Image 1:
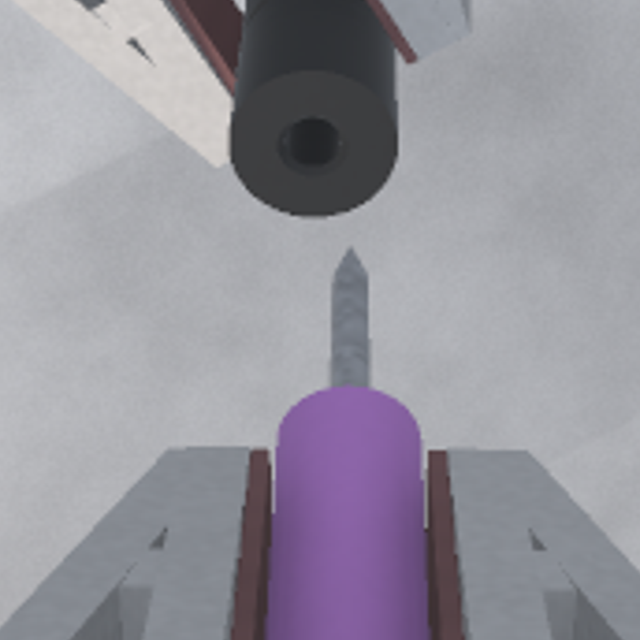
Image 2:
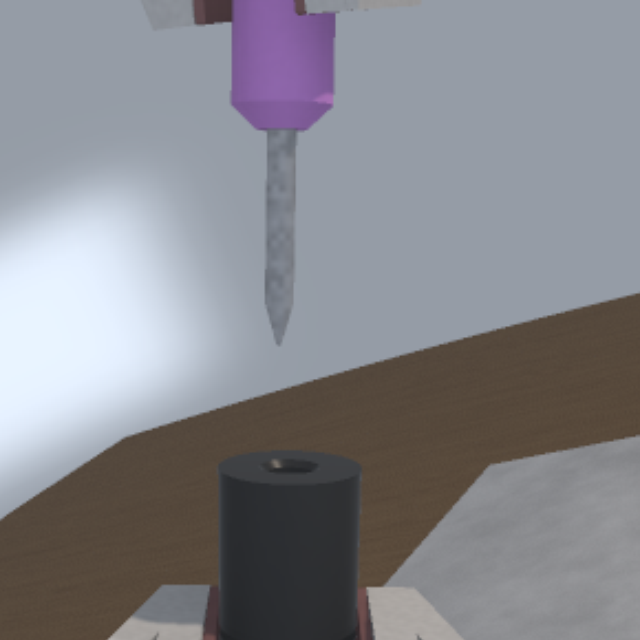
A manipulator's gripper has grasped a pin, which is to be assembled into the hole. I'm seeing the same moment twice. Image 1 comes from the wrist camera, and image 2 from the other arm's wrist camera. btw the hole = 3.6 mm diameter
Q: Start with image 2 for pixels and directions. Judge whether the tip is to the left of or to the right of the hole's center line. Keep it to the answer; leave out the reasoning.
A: Left
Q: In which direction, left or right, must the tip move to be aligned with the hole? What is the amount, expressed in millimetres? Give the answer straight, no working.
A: 0.9 mm right
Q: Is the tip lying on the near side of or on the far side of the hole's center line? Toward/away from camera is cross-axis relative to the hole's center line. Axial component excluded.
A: Far side
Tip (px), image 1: [350, 249]
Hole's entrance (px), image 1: [313, 145]
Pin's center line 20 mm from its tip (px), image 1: [348, 463]
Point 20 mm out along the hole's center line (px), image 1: [304, 329]
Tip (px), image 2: [278, 345]
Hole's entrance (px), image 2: [289, 466]
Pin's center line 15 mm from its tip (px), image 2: [281, 149]
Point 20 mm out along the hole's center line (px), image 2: [293, 197]
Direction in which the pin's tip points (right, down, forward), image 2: [-0.02, 0.94, 0.35]
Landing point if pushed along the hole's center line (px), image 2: [277, 456]
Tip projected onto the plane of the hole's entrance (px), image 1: [351, 175]
